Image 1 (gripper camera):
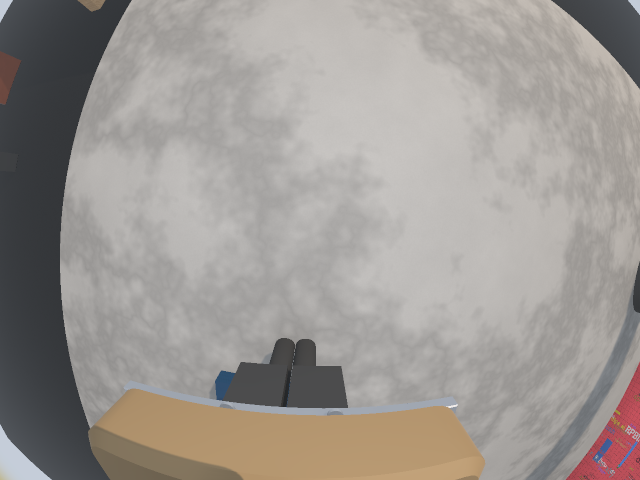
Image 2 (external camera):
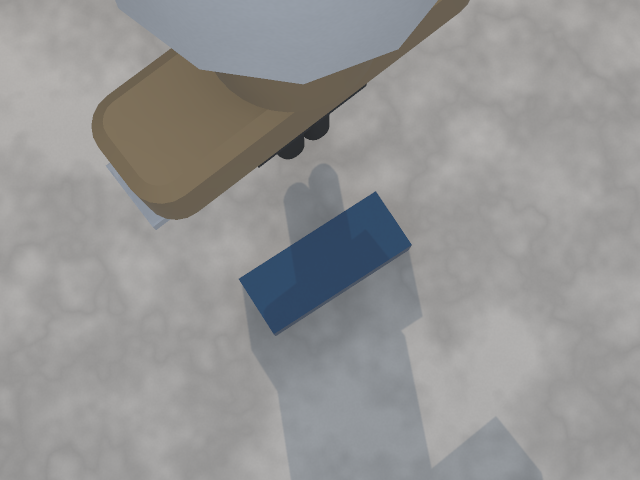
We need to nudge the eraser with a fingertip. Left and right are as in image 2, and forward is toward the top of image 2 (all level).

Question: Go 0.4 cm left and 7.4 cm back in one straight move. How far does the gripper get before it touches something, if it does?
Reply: About 3.3 cm
